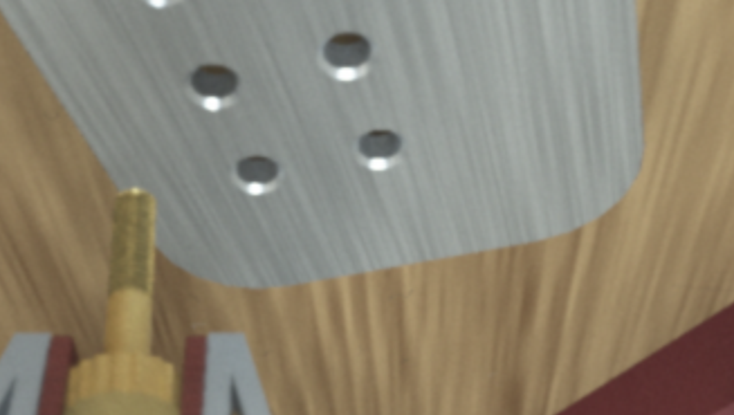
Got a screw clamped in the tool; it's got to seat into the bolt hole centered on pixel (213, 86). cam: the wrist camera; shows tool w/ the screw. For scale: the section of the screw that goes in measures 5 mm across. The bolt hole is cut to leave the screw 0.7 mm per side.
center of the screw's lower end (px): (135, 201)
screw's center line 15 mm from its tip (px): (129, 307)
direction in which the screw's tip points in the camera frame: [-0.05, -0.78, 0.62]
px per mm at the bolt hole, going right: 7.5
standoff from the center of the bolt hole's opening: 22.7 mm
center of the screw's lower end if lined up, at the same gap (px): (205, 218)

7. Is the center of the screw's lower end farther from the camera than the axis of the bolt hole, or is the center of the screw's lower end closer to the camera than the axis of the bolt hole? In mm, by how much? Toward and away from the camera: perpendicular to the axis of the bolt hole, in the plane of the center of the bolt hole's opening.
1.9 mm closer

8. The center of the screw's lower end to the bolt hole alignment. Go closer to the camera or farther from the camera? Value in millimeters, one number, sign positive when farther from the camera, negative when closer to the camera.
1.9

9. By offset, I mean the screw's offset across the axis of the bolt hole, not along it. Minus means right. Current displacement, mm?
8.4 mm

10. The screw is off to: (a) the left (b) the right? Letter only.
a
